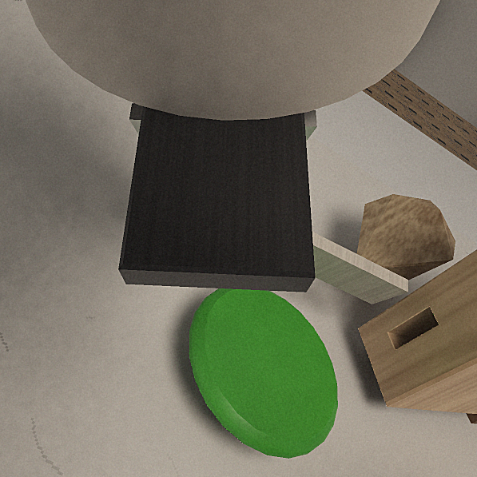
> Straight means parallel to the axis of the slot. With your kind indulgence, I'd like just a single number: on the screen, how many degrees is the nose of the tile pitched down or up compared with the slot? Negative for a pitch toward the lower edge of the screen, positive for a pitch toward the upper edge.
-11.0°
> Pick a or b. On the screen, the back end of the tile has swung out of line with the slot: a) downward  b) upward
b
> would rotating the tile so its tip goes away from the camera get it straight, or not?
yes
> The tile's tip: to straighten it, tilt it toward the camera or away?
Away, by 10.3°.
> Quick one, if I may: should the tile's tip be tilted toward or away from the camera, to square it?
Away
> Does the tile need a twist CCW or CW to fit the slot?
It needs a 16.7° twist CCW.
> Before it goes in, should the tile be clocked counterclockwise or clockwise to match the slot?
counterclockwise
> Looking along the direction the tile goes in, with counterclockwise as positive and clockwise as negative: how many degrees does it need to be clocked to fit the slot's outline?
16.7°
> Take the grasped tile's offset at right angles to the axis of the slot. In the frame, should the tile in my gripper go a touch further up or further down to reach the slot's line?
down
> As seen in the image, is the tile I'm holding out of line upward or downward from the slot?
upward
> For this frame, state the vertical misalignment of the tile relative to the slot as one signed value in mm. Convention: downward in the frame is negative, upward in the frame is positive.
+11 mm
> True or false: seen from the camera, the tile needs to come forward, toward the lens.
True
